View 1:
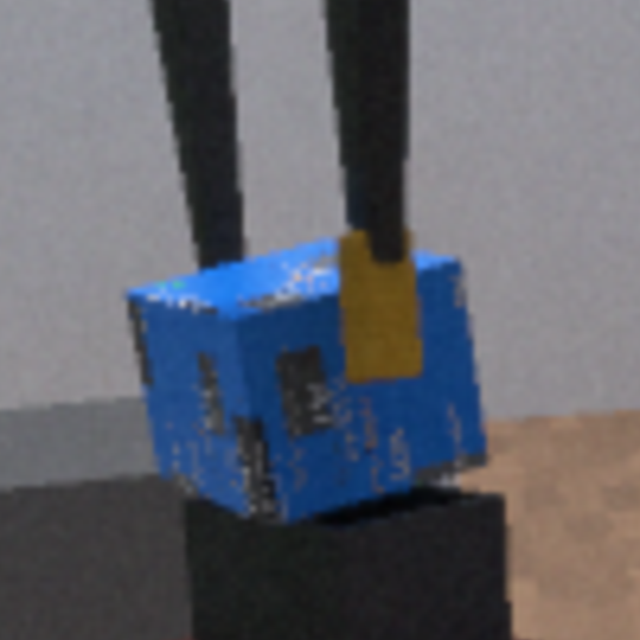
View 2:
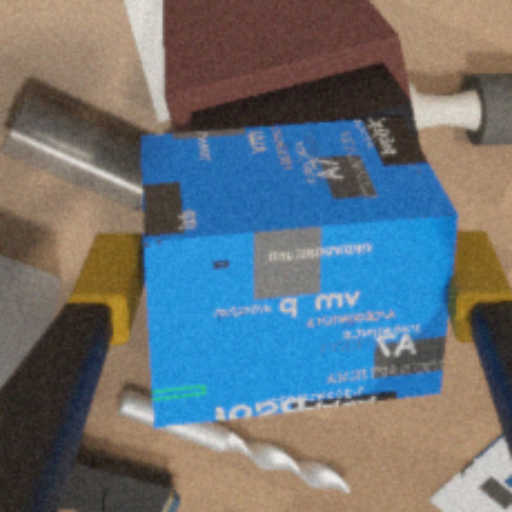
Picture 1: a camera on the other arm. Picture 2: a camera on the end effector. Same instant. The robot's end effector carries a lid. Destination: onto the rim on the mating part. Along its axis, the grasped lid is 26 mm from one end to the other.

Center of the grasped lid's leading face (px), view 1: (315, 471)
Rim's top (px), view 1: (338, 498)
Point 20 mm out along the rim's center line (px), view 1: (328, 344)
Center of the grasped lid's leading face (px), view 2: (273, 208)
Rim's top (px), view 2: (321, 200)
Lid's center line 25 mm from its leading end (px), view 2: (301, 316)
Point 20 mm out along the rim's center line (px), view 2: (344, 267)
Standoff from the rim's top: 2.4 mm
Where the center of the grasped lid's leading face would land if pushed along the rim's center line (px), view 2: (272, 201)
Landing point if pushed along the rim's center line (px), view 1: (316, 489)
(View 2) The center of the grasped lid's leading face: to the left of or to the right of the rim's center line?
Left
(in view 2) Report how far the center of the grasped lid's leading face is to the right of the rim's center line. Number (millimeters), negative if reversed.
-7.7
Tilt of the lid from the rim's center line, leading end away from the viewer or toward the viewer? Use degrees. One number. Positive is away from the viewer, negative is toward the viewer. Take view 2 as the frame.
-7
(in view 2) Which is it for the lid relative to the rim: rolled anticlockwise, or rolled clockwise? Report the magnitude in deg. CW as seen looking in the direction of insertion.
Clockwise, 12°
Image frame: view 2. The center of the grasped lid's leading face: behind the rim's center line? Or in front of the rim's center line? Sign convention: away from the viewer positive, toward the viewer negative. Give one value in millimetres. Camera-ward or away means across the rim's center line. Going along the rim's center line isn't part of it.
-2.5
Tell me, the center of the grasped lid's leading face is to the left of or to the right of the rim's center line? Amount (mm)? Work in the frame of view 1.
Left, 2.7 mm
